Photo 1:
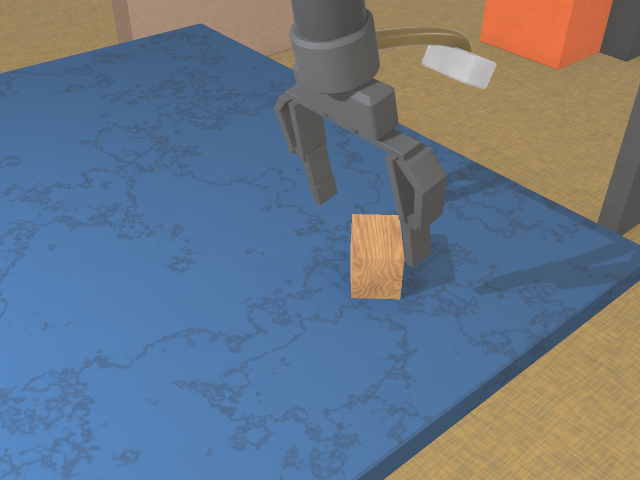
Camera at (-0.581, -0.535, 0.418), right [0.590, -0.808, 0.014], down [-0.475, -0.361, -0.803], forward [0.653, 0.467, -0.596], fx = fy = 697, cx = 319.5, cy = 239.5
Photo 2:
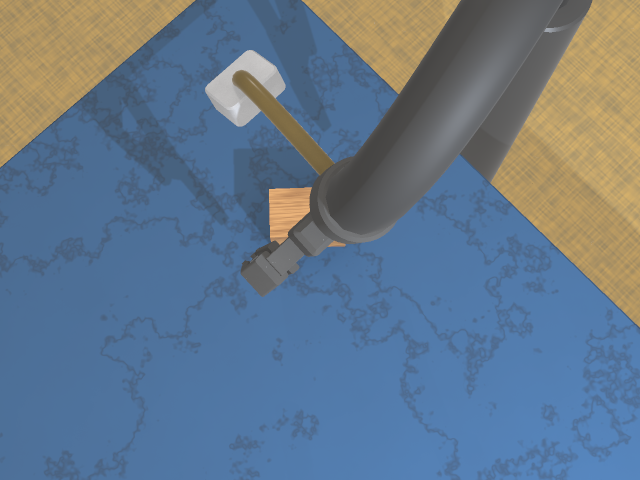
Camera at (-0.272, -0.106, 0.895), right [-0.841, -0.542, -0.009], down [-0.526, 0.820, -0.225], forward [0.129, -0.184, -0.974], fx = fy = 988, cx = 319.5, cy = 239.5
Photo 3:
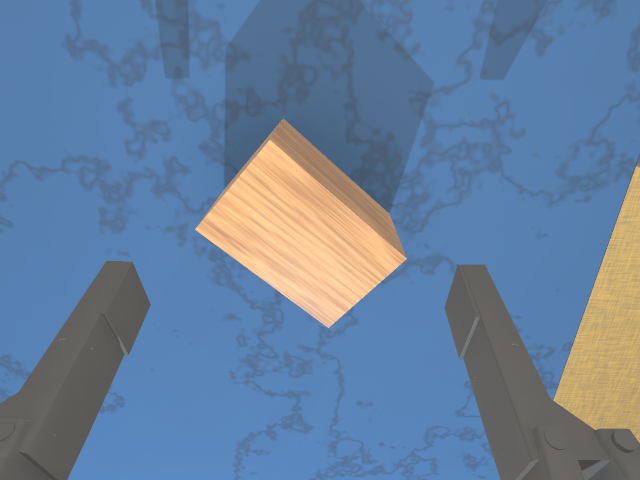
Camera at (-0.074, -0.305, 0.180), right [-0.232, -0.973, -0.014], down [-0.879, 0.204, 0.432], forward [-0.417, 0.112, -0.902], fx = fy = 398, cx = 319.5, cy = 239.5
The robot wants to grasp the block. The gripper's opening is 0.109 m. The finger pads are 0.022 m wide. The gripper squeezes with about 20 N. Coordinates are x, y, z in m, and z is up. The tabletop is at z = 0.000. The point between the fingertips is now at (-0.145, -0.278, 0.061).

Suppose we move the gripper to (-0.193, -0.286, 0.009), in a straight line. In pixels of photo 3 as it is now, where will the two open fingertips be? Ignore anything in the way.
(236, 305) and (446, 307)

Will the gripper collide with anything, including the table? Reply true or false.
false
